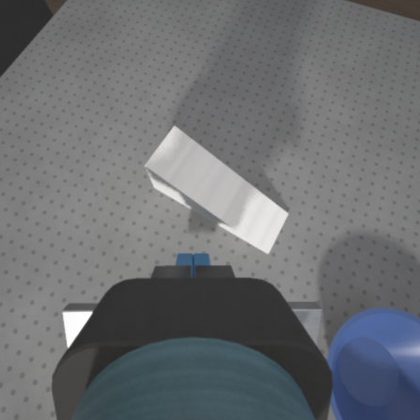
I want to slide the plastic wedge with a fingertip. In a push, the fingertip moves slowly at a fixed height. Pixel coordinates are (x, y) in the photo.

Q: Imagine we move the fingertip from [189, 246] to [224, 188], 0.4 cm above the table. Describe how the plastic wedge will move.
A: It slides, and turns counterclockwise by about 40° (seen from above).
